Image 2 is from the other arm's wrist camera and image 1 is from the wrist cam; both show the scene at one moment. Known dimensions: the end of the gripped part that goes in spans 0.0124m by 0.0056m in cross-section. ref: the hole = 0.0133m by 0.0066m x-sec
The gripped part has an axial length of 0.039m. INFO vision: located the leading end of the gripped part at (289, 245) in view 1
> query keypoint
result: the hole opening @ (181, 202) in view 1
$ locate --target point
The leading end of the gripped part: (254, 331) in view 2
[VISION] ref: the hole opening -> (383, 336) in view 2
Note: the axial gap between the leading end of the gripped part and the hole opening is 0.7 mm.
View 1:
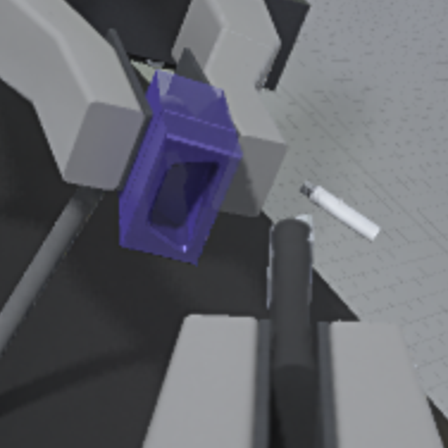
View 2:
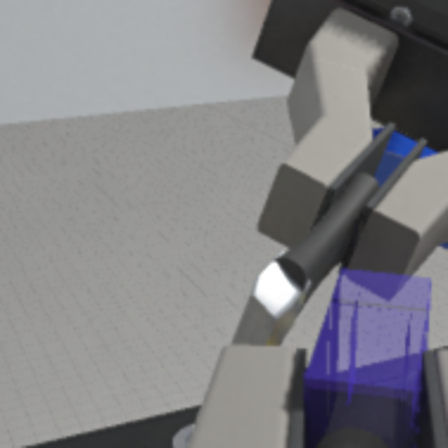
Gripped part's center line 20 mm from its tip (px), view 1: (290, 326)
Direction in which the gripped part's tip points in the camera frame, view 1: [-0.01, -0.29, 0.96]
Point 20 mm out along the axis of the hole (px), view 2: (400, 260)
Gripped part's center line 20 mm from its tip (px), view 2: (311, 263)
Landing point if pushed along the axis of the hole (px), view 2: (252, 333)
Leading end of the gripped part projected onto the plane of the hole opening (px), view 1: (288, 243)

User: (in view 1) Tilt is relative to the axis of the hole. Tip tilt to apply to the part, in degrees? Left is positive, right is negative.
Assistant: +9°

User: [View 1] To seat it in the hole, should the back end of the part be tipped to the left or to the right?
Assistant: right

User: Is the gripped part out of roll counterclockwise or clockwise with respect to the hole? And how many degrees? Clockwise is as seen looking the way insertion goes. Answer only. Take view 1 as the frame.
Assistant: 19 deg counterclockwise

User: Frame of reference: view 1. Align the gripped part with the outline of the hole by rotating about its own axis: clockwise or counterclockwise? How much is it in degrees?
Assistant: 19 deg clockwise

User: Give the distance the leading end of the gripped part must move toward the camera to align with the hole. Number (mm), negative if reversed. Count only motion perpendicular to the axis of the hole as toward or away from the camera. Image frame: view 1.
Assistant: 11

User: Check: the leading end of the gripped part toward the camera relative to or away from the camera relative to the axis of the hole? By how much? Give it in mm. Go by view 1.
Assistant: 11 mm away

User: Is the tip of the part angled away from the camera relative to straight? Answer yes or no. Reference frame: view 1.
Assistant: yes

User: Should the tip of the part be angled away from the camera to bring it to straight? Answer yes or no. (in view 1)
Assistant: no

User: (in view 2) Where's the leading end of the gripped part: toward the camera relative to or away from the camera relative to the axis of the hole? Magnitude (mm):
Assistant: 6 mm away
